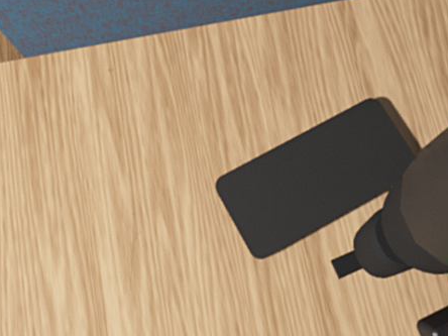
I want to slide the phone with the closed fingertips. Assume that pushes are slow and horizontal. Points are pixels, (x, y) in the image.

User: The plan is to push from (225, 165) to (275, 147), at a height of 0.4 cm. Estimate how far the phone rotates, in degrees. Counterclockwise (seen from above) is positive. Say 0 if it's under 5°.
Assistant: 0
